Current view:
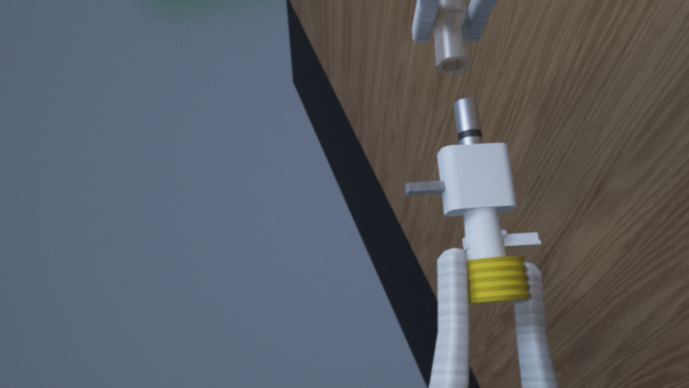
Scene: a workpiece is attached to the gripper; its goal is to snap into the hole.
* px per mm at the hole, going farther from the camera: 1.9

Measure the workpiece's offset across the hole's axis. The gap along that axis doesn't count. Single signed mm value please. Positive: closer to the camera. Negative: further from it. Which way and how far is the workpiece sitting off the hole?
2

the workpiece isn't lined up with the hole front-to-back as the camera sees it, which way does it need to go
back, away from the camera
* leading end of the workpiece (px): (465, 102)
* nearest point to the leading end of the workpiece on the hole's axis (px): (457, 106)
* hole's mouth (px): (454, 66)
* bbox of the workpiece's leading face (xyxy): [453, 97, 477, 107]
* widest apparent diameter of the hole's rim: 23 px
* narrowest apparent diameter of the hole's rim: 12 px
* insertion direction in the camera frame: [-0.01, -0.95, 0.32]
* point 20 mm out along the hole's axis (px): (459, 134)
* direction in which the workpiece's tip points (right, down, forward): [-0.07, -0.97, 0.25]
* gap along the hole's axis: 12 mm
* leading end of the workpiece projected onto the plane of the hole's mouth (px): (462, 61)

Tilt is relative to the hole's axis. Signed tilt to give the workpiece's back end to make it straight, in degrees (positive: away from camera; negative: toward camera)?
-5°

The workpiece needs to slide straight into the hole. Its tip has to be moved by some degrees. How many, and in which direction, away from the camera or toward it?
5 degrees, away from the camera.

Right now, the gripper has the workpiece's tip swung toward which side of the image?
Left

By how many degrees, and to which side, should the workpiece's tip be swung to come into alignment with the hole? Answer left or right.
3 degrees, right
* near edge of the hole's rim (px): (453, 60)
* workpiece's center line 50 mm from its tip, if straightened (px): (481, 298)
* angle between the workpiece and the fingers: 10°
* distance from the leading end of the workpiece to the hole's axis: 3 mm
